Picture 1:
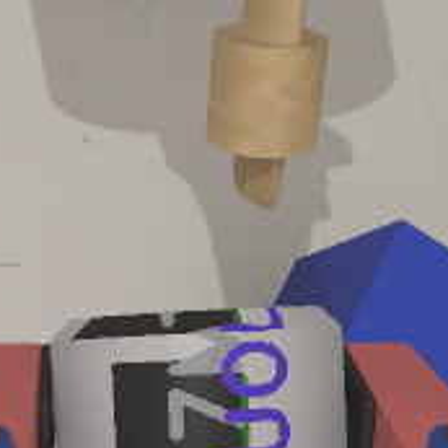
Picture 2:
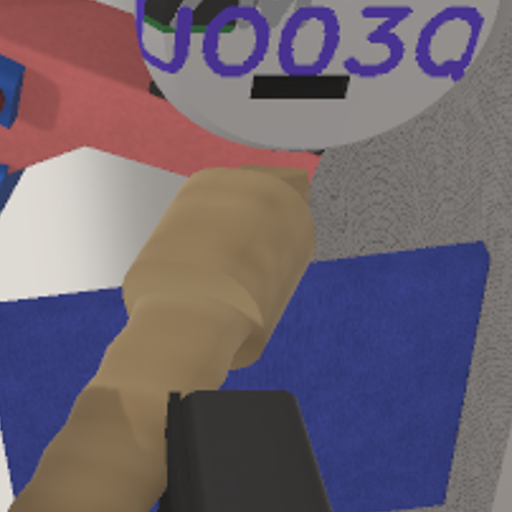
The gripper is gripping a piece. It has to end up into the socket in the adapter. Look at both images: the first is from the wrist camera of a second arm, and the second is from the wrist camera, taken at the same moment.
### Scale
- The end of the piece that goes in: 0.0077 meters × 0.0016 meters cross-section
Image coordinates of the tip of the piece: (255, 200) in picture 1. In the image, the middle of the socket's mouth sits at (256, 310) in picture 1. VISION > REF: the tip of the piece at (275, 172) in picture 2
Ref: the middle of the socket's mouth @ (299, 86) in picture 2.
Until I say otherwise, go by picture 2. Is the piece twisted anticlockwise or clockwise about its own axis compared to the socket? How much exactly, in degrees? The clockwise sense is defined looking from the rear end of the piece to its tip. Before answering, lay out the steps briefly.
Across its tip, its midline runs from (245, 169) to (307, 174)
Matched to the socket, that would run from (245, 162) to (307, 182)
So it's rolled about 16° anticlockwise
Final answer: anticlockwise, 16°
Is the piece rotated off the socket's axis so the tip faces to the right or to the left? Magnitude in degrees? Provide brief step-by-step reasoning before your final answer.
Tip at (275, 172)
30 mm back along its center line: (131, 421)
If it were straight, that would be at (318, 453)
The difference has a component of 178.4 px to the left
At about 13.74 px/mm, that's 178.4 / 13.74 = 13.0 mm
Its rear end leans asin(13.0 / 30) = 26° that way, so its tip points to the right
Final answer: right, 26°
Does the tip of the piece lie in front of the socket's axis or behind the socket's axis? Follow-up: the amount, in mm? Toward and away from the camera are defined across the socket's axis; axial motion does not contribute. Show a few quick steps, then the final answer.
Picture 2: tip at (275, 172), socket at (299, 86)
Picture 1: tip at (255, 200), socket at (256, 310)
Let g be the gap along the axis, d the offset away from picture 2's camera, and s the offset to the right in picture 2
s ≈ -3.2 mm
In picture 2 it looks 6.4 mm out along the axis: 0.63 g + 0.77 d + 0.02 s = 6.4
In picture 1 it looks 12.3 mm out along the axis: 1.0 g - 0.01 d - 0.02 s = 12.3
Solving: g = 12.2 mm, d = -1.6 mm
Final answer: in front, 1.6 mm
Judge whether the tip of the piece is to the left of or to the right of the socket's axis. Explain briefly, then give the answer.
Tip at (275, 172), socket at (299, 86)
Gap along the axis ≈ 12.2 mm
Pushed straight in, it lands at (261, 81)
Its miss has a component of 36.5 px to the left
Scale that way ≈ 11.26 px/mm
Offset = 36.5 / 11.26 = 3.2 mm
Final answer: left
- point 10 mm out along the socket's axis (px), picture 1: (252, 223)
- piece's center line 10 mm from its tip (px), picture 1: (263, 113)
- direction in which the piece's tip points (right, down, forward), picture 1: [-0.03, 0.88, 0.48]
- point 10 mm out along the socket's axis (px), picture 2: (313, 160)
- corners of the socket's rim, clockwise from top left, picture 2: (253, 74), (350, 74), (345, 98), (249, 98)
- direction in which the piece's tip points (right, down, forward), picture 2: [0.45, -0.73, 0.51]
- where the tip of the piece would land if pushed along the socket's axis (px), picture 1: (260, 309)
